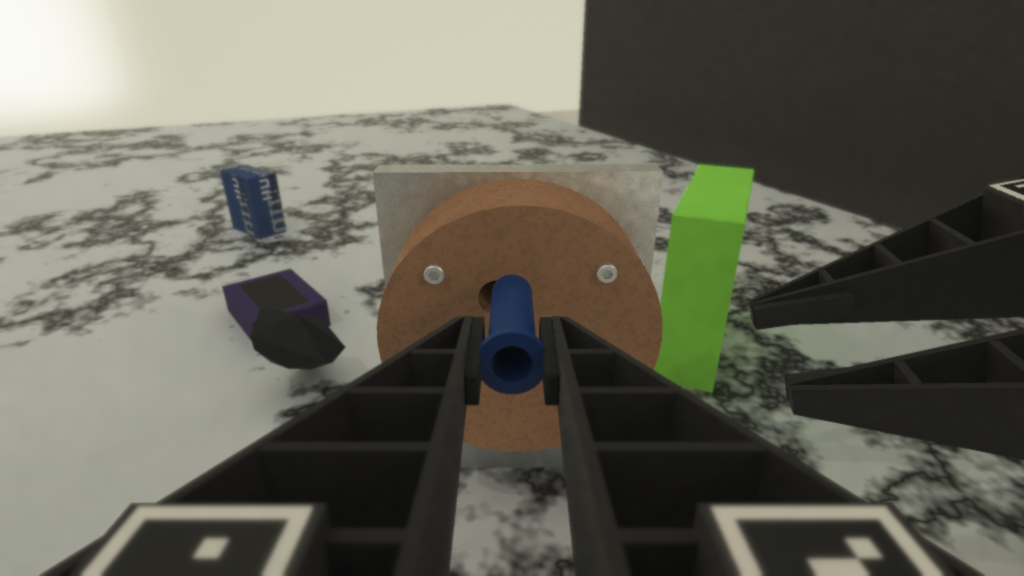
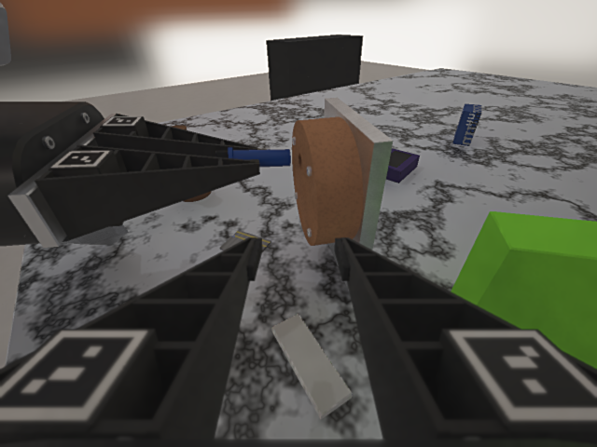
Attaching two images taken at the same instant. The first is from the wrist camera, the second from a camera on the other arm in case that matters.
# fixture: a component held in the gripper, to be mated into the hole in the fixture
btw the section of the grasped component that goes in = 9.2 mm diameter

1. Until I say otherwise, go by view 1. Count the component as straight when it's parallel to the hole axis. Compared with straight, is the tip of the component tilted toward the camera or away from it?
The tip is tilted 4° away from the camera.

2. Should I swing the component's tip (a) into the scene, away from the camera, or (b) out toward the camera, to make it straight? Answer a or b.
b

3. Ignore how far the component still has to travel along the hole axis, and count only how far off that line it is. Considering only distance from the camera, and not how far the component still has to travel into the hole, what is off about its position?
It is too close to the camera

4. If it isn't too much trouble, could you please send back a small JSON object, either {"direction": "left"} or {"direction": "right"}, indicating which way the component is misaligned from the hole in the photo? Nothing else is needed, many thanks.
{"direction": "right"}

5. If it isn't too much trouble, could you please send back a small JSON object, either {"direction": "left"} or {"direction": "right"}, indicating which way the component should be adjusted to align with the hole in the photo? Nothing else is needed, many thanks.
{"direction": "left"}
